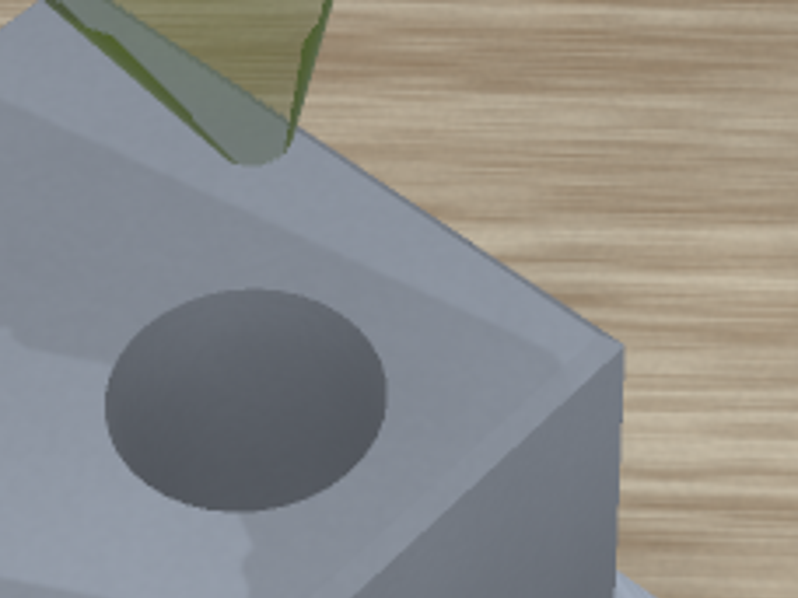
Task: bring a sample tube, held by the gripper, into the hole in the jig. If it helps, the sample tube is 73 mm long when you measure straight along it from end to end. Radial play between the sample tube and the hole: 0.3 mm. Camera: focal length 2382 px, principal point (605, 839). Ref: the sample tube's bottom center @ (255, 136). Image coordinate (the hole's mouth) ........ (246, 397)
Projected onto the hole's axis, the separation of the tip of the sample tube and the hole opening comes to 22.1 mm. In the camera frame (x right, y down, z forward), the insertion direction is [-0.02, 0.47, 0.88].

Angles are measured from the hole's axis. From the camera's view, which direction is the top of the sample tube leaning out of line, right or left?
Left
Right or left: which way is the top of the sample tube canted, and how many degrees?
Left, 6 degrees
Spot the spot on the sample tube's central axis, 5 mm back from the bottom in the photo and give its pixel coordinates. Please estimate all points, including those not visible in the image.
(233, 64)
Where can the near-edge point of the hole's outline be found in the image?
(264, 510)
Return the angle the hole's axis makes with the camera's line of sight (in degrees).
39°
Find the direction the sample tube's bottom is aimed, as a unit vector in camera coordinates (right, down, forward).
[0.08, 0.45, 0.89]
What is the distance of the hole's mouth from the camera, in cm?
14.6 cm
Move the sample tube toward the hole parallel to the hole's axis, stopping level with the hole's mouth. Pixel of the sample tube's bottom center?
(296, 407)
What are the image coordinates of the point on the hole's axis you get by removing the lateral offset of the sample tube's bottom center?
(197, 125)
